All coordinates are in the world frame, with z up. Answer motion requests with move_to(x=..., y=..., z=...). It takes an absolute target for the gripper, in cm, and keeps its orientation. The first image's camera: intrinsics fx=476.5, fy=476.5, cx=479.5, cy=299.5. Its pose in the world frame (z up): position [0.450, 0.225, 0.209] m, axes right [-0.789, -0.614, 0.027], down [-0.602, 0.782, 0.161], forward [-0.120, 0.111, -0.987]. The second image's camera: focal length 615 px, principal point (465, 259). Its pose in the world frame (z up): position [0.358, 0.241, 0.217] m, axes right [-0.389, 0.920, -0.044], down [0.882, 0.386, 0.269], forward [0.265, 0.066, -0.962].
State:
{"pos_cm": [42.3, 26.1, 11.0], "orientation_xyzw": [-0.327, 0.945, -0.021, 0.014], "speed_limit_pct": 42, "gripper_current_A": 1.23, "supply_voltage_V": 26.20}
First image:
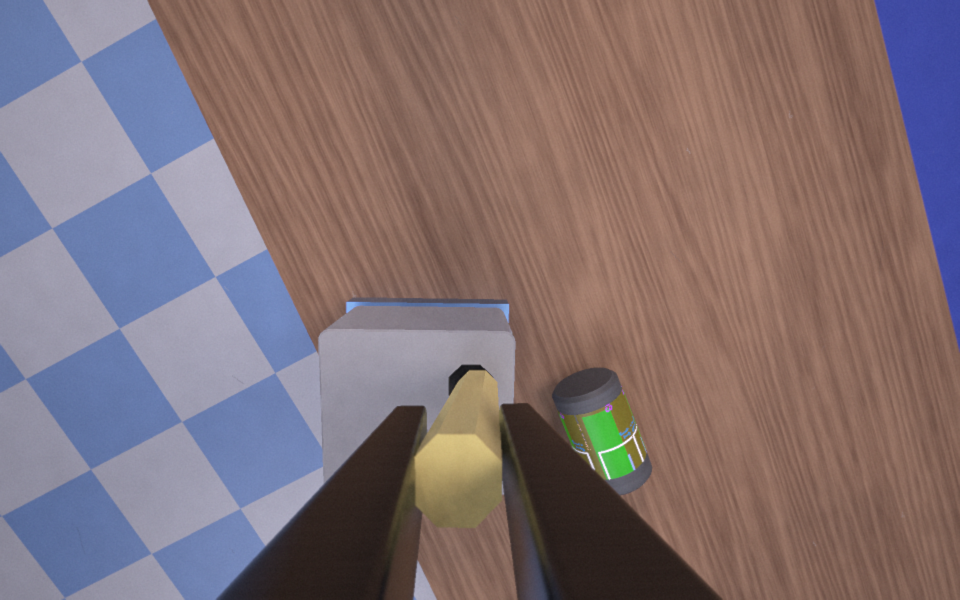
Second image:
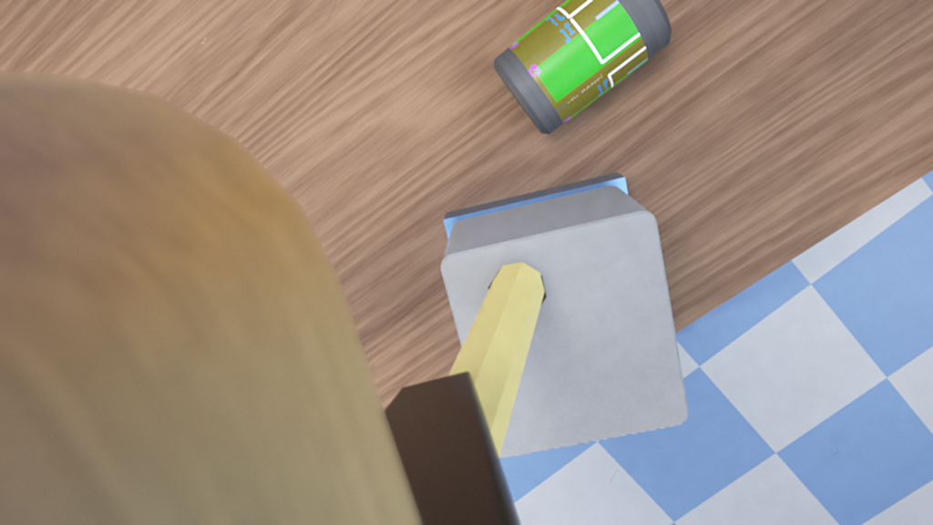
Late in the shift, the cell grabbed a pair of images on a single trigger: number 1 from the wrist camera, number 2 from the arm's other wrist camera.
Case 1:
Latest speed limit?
42%
